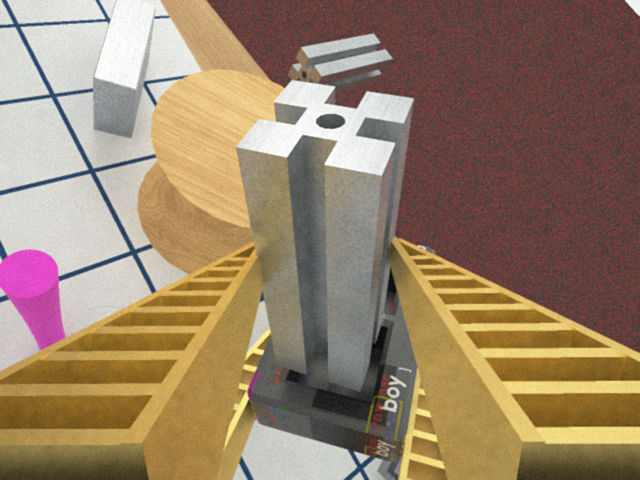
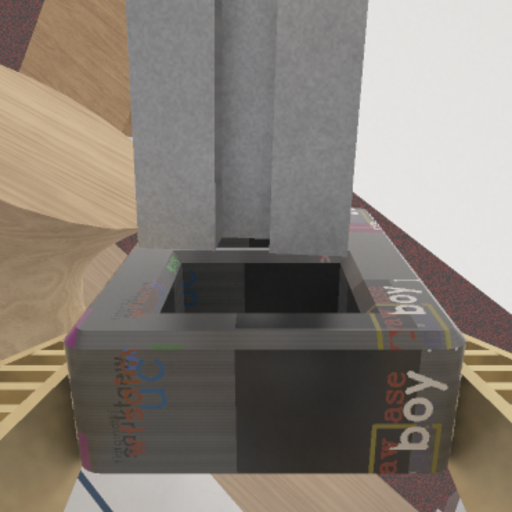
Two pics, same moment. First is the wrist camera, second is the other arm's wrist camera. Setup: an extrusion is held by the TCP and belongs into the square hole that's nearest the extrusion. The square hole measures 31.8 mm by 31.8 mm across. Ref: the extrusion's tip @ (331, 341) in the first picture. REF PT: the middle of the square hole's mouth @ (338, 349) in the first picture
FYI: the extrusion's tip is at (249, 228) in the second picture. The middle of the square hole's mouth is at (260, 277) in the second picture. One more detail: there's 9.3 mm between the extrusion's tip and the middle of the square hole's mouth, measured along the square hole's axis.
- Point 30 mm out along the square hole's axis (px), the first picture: (336, 301)
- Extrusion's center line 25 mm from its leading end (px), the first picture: (331, 299)
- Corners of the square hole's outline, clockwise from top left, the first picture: (311, 307), (388, 324), (371, 399), (284, 377)
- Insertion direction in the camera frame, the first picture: [0.05, 0.70, 0.71]
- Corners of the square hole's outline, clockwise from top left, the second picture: (181, 253), (340, 253), (364, 308), (155, 308)
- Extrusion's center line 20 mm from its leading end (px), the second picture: (252, 99)
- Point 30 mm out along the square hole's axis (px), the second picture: (260, 93)
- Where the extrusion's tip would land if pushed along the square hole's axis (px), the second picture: (250, 281)
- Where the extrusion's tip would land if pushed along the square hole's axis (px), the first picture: (332, 354)
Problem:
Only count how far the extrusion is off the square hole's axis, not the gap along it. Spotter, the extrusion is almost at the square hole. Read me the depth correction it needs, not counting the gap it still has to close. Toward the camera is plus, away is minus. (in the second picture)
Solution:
-2.6 mm
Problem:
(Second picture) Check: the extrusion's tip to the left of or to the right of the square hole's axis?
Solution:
Left
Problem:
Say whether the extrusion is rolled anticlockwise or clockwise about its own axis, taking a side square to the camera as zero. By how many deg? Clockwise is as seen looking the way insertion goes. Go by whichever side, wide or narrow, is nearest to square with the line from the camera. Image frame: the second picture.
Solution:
4° clockwise
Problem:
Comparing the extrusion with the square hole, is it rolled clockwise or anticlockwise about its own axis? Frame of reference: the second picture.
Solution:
Clockwise
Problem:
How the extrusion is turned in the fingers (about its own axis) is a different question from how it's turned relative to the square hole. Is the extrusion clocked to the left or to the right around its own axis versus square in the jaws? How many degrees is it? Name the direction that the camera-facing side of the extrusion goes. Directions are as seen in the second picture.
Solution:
19° left
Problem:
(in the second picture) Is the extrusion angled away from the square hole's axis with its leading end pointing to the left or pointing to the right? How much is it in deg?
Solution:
2° left
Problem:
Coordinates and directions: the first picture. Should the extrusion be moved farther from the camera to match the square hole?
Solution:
Yes
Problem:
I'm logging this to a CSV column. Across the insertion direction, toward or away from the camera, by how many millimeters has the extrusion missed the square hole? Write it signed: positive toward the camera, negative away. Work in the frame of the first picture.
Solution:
2.0
